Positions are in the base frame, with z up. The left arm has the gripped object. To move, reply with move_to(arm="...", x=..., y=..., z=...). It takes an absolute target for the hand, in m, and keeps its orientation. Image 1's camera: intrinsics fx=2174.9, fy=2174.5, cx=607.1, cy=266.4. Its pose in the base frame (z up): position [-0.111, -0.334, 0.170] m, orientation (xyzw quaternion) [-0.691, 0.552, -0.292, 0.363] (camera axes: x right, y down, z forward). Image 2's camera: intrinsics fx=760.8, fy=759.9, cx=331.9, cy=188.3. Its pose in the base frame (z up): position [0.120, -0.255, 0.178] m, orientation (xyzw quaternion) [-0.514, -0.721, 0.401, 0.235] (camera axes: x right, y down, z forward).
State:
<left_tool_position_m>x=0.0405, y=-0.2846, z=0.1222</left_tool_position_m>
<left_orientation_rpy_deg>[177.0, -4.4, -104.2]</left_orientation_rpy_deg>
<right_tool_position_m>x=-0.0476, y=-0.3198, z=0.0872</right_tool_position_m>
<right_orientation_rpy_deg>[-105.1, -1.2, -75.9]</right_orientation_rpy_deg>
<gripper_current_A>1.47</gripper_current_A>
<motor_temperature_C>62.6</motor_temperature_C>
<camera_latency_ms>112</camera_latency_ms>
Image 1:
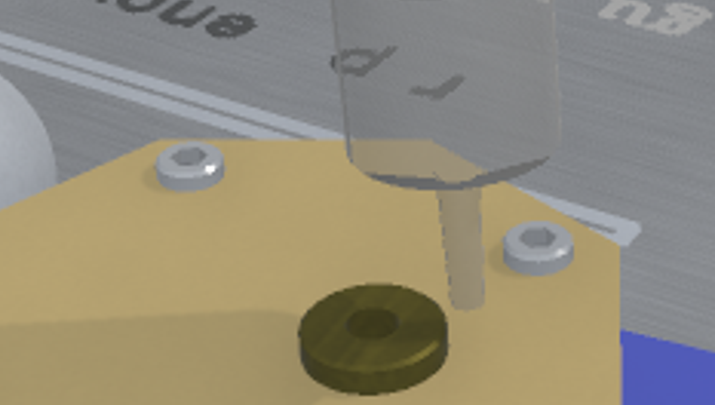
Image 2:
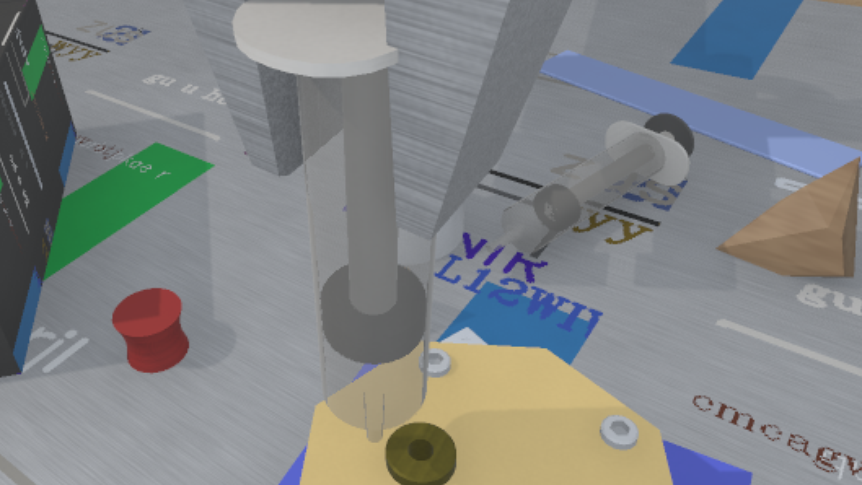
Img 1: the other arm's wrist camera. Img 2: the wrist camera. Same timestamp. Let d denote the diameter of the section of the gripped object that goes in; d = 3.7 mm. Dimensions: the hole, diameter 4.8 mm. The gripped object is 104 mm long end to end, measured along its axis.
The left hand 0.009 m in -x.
move_to(arm="left", x=0.0315, y=-0.2846, z=0.1222)
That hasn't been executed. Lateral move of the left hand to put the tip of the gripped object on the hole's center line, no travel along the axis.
move_to(arm="left", x=0.0390, y=-0.2762, z=0.1222)
